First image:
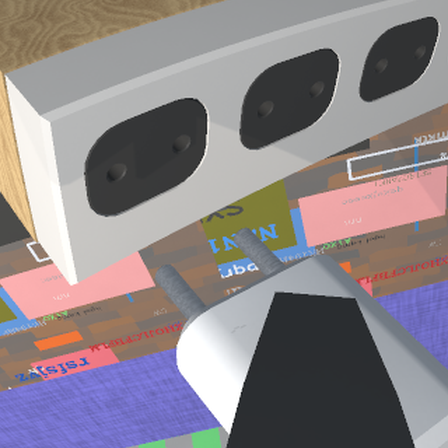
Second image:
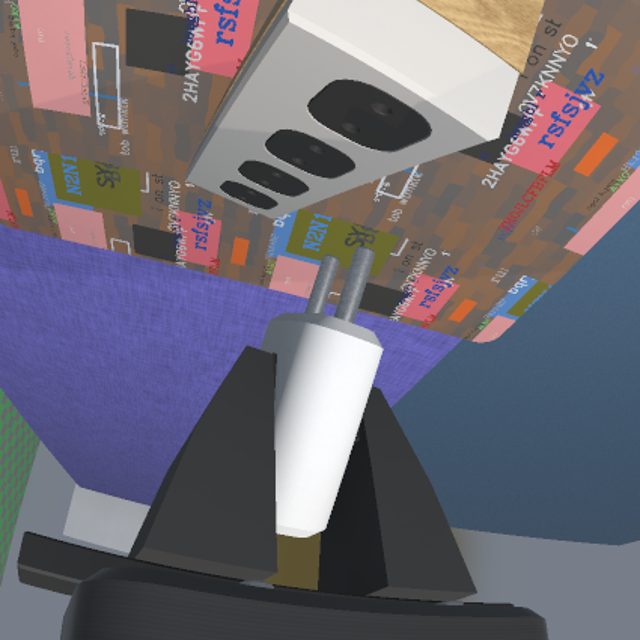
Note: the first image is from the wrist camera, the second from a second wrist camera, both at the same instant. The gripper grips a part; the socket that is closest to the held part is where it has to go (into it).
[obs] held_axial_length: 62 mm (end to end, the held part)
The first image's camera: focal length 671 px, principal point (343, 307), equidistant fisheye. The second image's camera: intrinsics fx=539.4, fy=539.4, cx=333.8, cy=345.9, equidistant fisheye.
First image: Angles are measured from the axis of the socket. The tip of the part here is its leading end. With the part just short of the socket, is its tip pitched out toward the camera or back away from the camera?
Back away from the camera
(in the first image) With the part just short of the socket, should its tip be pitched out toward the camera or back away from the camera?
Out toward the camera
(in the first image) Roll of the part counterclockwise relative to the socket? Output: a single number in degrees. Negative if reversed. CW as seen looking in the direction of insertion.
0
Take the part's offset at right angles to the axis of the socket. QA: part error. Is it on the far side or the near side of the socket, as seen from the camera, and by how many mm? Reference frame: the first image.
Near side, 9.7 mm
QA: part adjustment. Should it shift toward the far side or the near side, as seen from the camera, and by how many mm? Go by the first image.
Far side, 9.7 mm
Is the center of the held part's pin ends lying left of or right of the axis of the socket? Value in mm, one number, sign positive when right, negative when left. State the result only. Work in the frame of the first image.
-6.1
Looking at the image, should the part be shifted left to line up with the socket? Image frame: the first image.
No
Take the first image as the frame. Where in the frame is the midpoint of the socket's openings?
(149, 158)
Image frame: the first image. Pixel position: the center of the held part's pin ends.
(202, 252)
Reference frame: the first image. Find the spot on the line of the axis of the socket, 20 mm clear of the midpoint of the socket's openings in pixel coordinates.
(195, 204)
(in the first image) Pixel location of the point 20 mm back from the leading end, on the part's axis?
(260, 316)
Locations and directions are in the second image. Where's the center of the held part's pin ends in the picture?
(347, 253)
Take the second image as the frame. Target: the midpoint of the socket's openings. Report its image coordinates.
(365, 119)
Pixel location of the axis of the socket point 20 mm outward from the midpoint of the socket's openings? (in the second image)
(338, 185)
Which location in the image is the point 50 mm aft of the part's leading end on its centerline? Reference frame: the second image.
(281, 461)
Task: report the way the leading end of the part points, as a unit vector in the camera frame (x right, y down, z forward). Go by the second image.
[0.30, -0.95, 0.06]
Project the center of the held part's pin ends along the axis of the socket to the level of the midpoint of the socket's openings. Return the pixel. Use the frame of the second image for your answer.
(401, 119)
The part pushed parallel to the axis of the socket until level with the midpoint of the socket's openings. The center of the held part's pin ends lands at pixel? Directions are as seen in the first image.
(112, 157)
